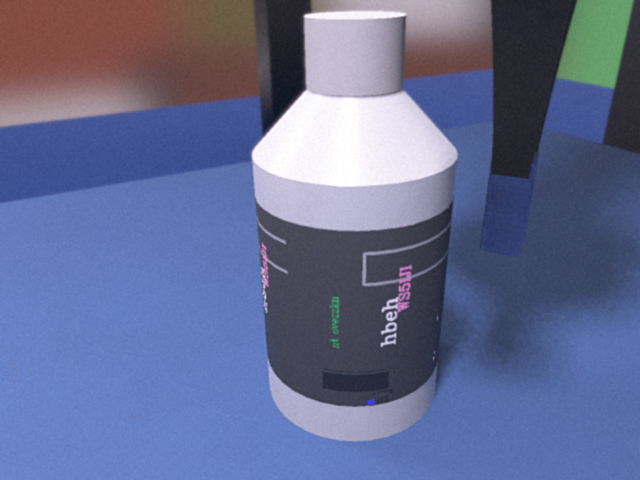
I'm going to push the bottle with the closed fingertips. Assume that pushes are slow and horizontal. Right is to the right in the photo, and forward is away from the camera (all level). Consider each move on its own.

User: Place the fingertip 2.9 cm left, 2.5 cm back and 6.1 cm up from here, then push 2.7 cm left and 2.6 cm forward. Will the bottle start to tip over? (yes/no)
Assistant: yes

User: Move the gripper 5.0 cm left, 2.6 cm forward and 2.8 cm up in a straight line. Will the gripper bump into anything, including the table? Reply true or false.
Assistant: true

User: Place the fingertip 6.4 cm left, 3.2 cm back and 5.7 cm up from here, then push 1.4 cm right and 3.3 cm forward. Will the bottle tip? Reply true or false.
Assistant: true

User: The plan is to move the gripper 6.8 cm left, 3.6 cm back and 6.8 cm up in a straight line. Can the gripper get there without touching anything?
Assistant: No

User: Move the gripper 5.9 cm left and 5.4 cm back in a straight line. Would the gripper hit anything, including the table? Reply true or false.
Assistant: true

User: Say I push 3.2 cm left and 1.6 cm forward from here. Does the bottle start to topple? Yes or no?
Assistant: No
